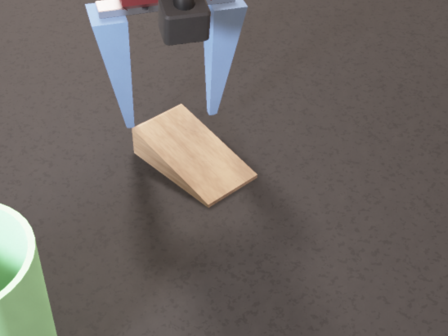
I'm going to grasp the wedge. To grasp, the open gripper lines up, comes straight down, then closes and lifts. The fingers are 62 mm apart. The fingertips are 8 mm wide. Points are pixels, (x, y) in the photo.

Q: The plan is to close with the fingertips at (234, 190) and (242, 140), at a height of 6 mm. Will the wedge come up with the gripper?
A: No
